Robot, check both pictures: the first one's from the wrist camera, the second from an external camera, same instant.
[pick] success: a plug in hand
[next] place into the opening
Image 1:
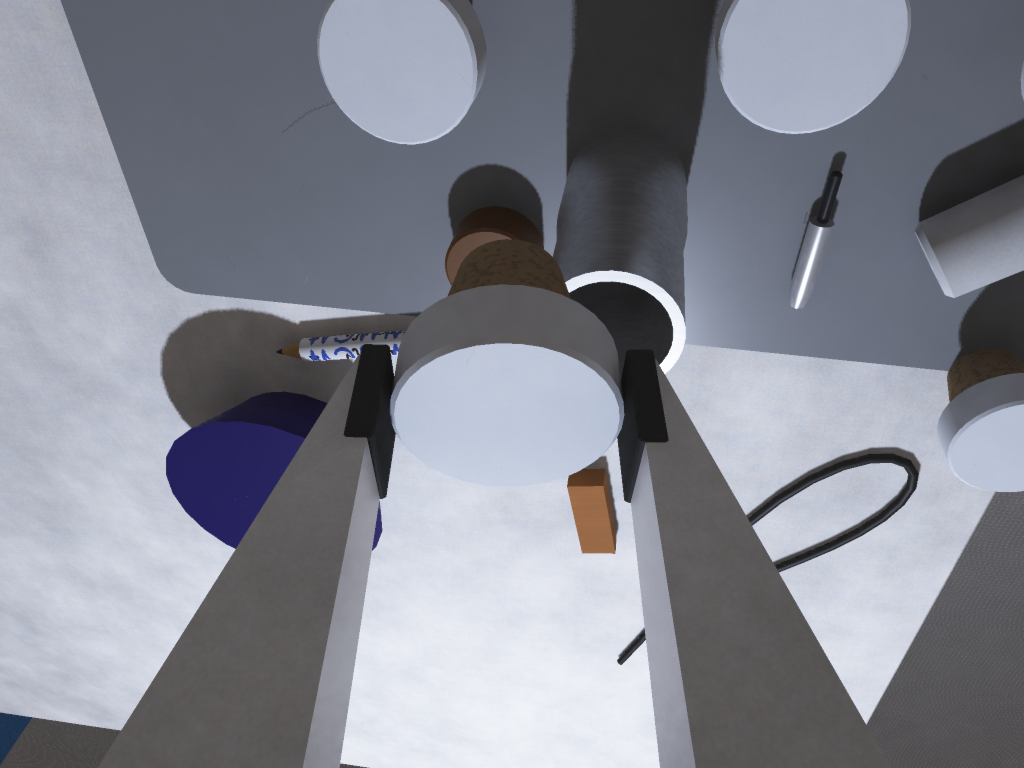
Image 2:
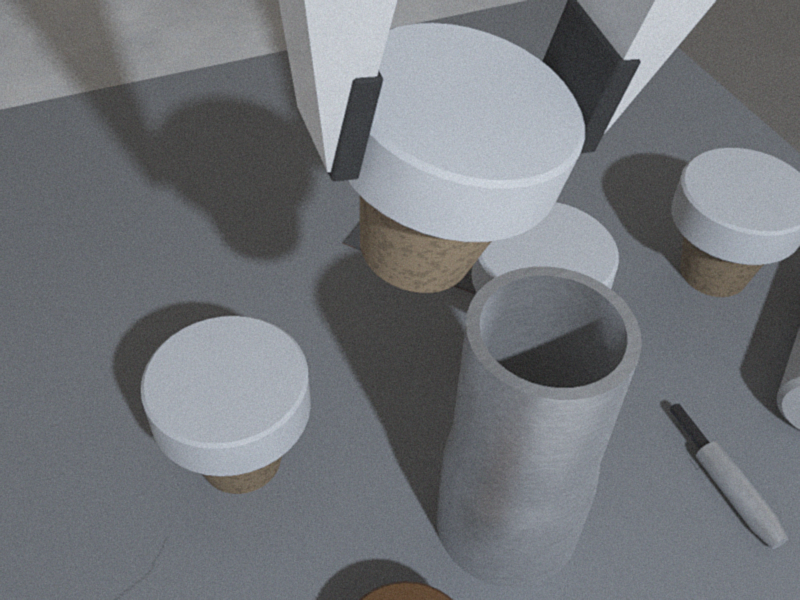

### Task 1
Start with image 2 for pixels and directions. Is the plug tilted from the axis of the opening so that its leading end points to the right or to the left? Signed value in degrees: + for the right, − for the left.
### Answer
-11
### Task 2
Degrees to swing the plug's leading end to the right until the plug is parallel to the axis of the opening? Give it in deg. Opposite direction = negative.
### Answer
11
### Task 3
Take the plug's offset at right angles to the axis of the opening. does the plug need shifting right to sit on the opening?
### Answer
yes
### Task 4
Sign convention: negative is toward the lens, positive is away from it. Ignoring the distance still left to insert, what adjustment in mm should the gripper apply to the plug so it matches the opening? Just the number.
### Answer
-5.2
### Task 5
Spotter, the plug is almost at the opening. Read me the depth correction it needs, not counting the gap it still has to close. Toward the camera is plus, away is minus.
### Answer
+5.2 mm
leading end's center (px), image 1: [509, 282]
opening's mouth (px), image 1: [609, 334]
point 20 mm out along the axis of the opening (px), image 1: [604, 382]
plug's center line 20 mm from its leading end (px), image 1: [508, 342]
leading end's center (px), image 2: [415, 248]
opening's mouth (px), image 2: [553, 328]
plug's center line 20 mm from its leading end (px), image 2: [437, 183]
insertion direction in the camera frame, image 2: [-0.03, 0.67, 0.74]
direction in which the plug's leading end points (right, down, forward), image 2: [-0.22, 0.61, 0.76]
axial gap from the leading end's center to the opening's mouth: 13.9 mm
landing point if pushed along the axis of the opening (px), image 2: [412, 291]
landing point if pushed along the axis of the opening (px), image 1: [519, 252]
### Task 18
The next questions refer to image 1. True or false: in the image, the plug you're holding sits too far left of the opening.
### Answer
True
